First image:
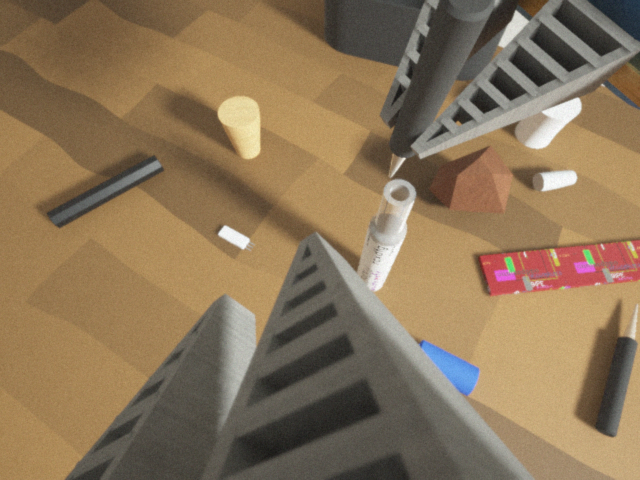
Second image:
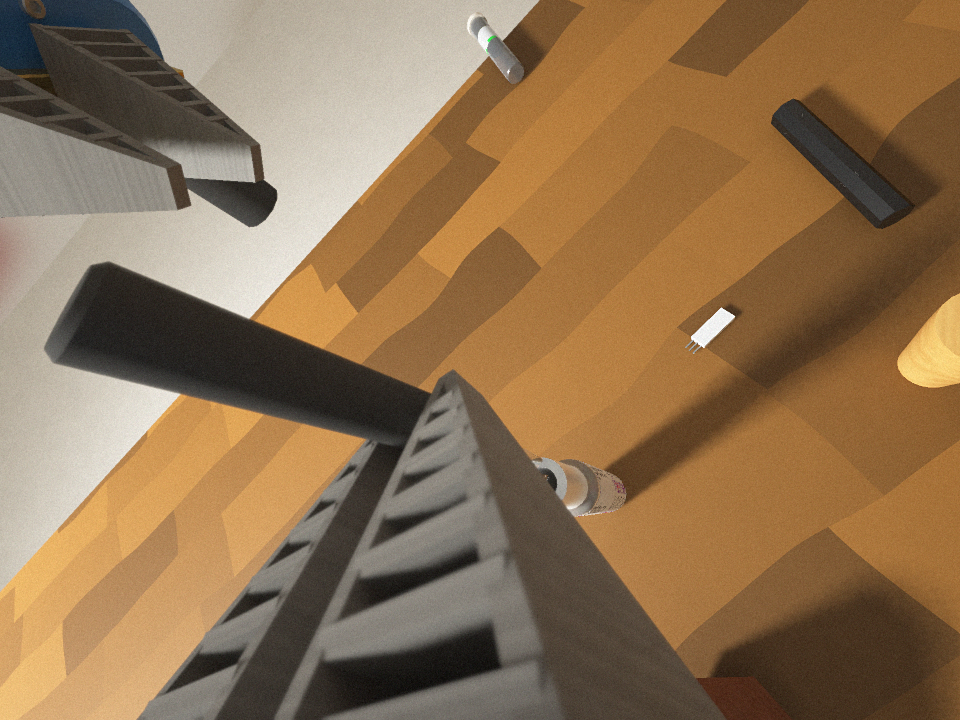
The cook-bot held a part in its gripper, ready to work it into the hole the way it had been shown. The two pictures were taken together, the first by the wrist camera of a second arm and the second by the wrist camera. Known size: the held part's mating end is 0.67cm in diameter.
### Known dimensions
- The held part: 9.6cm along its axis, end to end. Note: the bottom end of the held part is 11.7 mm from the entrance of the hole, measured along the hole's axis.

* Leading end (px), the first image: (390, 176)
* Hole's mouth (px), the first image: (399, 192)
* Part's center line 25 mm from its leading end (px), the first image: (401, 150)
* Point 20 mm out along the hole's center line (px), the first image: (408, 167)
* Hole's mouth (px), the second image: (542, 483)
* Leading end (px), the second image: (540, 460)
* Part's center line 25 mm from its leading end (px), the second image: (487, 442)
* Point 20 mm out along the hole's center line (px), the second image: (518, 479)
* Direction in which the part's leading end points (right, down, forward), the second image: [0.59, 0.34, 0.73]
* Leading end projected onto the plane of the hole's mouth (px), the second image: (552, 463)
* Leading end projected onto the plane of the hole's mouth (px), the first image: (386, 190)

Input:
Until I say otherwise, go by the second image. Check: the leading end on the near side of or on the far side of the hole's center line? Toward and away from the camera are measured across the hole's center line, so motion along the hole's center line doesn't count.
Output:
Near side

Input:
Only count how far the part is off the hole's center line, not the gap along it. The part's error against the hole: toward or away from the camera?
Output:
Toward

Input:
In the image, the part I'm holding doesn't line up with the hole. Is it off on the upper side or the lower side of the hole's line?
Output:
upper

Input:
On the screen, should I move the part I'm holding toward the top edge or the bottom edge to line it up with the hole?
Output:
bottom

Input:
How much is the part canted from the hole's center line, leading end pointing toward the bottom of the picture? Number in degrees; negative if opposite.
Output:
2

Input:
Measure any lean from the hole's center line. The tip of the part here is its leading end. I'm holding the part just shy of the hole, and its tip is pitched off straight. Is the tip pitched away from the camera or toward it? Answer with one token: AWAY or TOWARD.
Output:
TOWARD
